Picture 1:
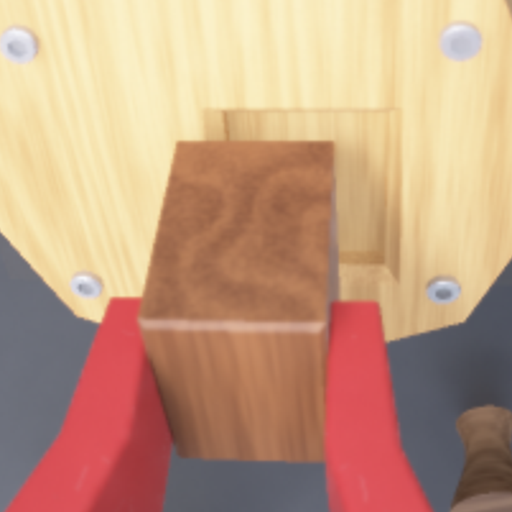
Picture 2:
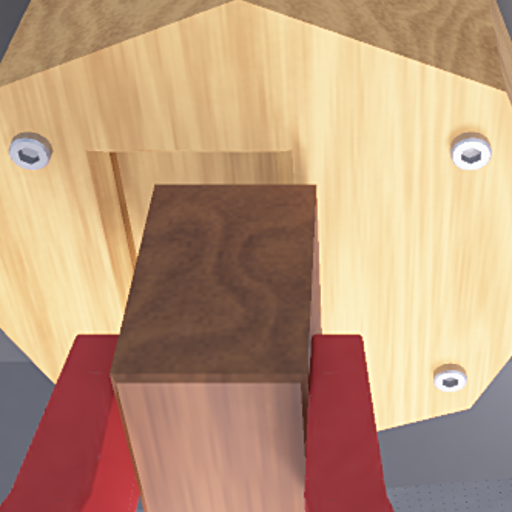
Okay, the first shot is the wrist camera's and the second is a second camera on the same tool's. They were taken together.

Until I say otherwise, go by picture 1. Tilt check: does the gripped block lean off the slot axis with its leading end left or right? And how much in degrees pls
0°
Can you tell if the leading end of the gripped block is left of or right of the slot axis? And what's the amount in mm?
5 mm left
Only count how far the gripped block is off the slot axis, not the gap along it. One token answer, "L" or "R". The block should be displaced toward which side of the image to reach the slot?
R
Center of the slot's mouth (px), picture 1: x=307, y=204
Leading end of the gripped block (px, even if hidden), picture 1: x=263, y=215
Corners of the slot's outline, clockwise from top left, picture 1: x=220, y=122, x=386, y=122, x=384, y=275, x=241, y=274
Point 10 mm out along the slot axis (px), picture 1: x=303, y=263
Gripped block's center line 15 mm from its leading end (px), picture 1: x=252, y=309
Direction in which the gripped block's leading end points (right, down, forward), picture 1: [0.00, -0.63, 0.77]
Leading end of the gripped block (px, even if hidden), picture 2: x=244, y=259
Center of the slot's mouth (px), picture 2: x=202, y=245
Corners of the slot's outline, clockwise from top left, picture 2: x=105, y=163, x=275, y=163, x=286, y=317, x=138, y=317
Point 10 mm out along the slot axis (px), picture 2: x=191, y=306
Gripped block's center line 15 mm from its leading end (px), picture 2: x=232, y=357
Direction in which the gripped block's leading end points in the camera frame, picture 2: [0.00, -0.63, 0.77]
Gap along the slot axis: 2 mm
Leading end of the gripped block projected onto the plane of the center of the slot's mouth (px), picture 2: x=245, y=246
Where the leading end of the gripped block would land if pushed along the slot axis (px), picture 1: x=265, y=203
